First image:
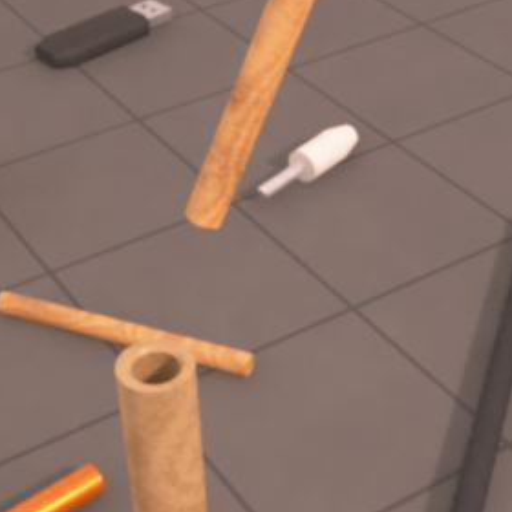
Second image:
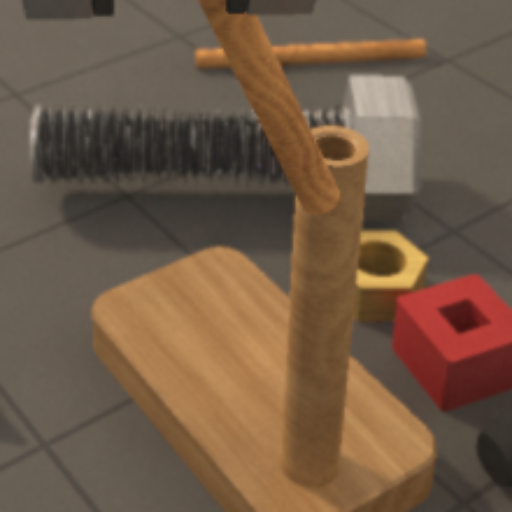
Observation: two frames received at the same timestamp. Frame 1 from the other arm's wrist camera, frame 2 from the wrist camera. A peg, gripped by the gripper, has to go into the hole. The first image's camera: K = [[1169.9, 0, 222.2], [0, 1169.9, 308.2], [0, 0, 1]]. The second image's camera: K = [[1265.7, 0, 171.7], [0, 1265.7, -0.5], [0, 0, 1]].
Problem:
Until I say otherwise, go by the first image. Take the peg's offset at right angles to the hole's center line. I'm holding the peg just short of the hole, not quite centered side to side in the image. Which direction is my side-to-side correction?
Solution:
Leftward.
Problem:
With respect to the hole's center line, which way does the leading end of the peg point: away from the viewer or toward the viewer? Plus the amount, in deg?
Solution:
toward, 6.5°
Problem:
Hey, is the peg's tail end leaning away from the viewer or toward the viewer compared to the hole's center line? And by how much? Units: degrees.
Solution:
away, 6.5°
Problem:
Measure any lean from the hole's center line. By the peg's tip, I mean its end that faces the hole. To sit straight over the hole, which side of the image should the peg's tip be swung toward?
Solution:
Right
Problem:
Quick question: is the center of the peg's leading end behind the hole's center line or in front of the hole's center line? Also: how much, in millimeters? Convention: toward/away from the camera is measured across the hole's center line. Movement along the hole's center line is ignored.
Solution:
behind, 22.7 mm
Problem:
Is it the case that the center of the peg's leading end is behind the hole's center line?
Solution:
yes
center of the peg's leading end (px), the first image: [202, 220]
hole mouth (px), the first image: [155, 364]
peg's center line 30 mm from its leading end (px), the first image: [277, 33]
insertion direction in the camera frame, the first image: [0.04, 0.77, 0.63]
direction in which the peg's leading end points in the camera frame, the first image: [-0.35, 0.80, 0.48]
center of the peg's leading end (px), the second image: [321, 200]
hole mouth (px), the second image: [334, 145]
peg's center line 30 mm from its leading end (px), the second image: [247, 47]
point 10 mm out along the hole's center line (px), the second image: [338, 92]
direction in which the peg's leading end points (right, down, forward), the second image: [0.38, 0.72, 0.58]
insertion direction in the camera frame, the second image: [0.00, 0.88, 0.48]
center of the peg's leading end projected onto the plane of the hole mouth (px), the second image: [318, 242]
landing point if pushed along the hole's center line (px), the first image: [204, 260]
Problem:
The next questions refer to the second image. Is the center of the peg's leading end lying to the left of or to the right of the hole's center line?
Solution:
left
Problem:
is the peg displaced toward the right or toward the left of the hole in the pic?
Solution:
toward the left
